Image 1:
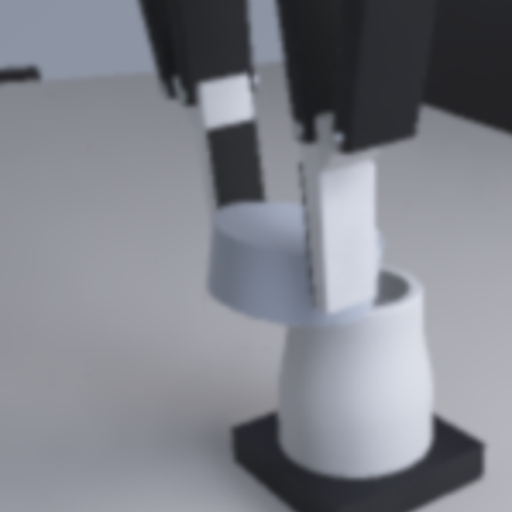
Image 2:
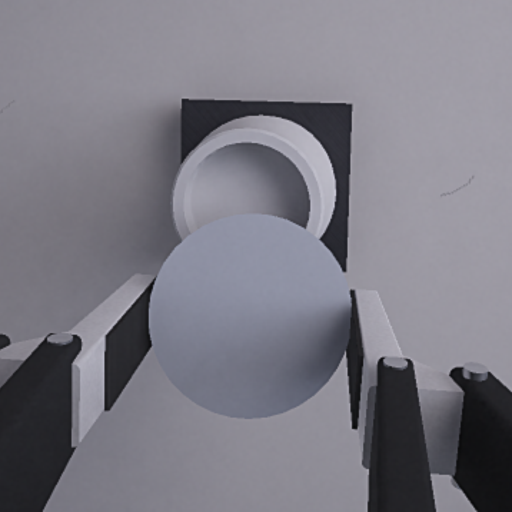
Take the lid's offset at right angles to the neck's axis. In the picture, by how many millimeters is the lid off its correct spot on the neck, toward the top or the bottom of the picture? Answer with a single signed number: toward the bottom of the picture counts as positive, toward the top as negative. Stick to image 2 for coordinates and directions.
+27.1 mm
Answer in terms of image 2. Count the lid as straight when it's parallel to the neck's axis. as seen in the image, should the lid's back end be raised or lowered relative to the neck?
it should be lowered.
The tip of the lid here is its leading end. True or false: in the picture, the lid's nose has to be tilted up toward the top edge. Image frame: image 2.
True
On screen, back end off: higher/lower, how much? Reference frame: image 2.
Higher, 8°
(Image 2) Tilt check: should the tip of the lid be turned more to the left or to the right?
right
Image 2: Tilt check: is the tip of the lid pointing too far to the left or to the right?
left
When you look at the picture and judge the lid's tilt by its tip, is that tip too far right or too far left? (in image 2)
The tip is too far left.
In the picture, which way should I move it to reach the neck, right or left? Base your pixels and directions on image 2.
left
